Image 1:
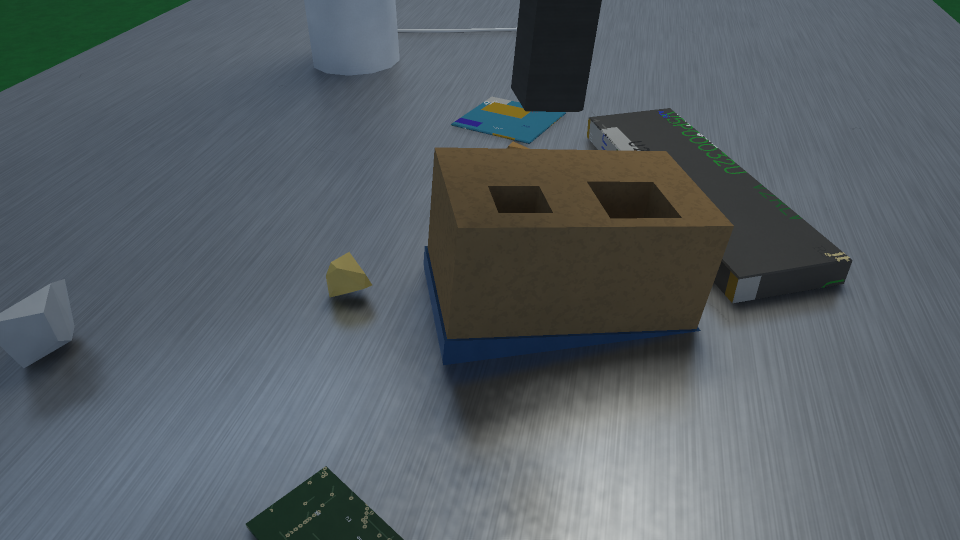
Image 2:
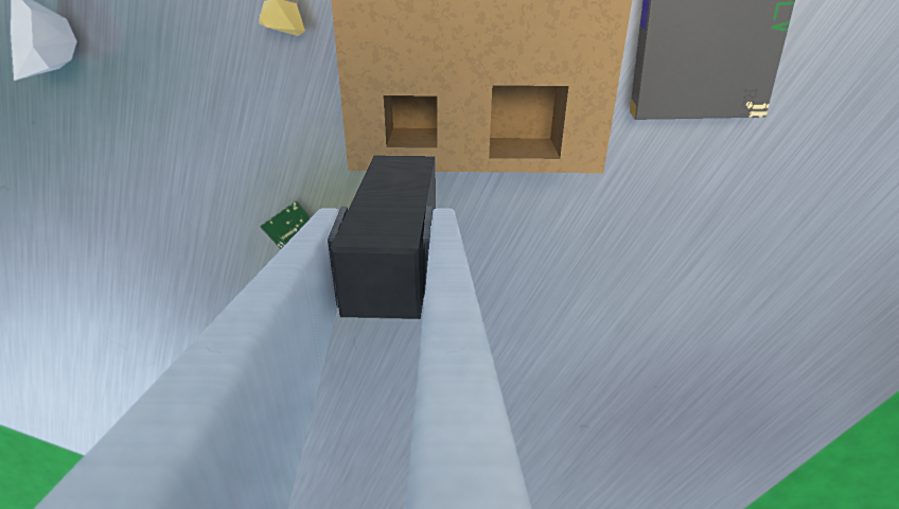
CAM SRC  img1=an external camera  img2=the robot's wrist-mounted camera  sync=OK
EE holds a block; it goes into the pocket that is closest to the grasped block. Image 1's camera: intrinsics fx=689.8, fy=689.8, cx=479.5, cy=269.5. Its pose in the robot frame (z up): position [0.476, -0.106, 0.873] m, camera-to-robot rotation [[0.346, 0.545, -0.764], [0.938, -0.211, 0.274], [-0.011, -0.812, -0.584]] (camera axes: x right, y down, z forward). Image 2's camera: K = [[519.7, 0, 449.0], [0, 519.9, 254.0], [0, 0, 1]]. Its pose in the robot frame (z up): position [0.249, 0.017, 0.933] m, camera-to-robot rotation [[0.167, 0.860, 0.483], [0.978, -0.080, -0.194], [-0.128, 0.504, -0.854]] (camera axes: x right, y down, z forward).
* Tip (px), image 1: (545, 101)
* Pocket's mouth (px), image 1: (519, 199)
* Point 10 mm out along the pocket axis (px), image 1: (523, 171)
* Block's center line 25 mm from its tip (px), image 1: (557, 13)
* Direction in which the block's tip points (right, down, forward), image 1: [-0.08, 0.82, 0.57]
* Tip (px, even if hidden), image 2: (406, 183)
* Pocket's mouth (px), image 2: (411, 122)
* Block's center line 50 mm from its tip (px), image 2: (379, 277)
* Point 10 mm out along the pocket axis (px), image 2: (408, 131)
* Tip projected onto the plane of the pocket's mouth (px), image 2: (415, 142)
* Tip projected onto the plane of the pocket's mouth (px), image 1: (528, 209)

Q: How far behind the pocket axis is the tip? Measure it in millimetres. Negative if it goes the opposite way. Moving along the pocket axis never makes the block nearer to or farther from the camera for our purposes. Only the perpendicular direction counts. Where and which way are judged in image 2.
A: 6.6

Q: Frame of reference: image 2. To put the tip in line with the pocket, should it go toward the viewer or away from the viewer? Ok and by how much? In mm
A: Toward, 6.6 mm

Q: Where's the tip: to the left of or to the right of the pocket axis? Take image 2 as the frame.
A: Right
